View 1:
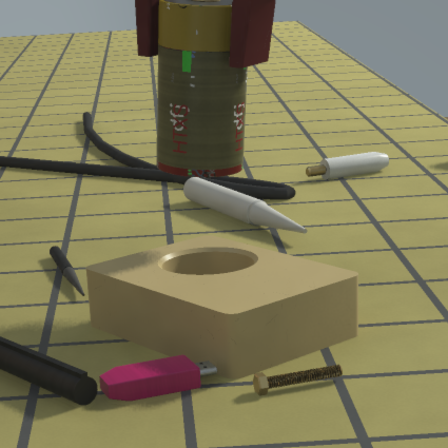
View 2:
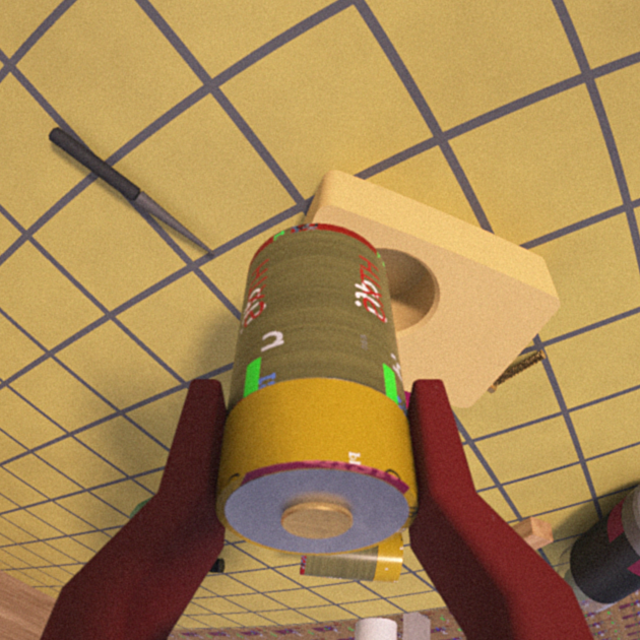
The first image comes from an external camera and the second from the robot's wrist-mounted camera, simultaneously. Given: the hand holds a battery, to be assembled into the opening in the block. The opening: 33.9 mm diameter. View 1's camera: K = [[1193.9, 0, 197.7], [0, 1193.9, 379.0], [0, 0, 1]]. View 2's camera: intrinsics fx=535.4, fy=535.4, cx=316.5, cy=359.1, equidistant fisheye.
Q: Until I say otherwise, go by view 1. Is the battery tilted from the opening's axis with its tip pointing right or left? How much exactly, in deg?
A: 4.5° left
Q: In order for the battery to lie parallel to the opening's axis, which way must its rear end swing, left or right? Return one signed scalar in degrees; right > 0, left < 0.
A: -4.5
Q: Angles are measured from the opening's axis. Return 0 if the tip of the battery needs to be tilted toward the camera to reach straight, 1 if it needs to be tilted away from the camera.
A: 0
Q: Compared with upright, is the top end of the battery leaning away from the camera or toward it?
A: toward
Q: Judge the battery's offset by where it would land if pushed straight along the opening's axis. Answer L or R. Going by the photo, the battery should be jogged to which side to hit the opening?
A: R
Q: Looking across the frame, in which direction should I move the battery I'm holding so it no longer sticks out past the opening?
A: To the right.
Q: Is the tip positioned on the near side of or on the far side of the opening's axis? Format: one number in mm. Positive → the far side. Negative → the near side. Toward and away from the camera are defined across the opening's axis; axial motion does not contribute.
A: 32
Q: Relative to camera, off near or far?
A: Far
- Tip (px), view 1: [199, 167]
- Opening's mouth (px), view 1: [207, 260]
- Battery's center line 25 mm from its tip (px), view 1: [201, 101]
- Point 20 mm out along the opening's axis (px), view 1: [205, 206]
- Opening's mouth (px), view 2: [380, 297]
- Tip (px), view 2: [316, 281]
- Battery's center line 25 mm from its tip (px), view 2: [316, 357]
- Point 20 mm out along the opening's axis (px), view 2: [380, 342]
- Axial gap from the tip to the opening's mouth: 28 mm
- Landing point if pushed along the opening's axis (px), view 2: [325, 220]
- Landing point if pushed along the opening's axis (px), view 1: [203, 238]
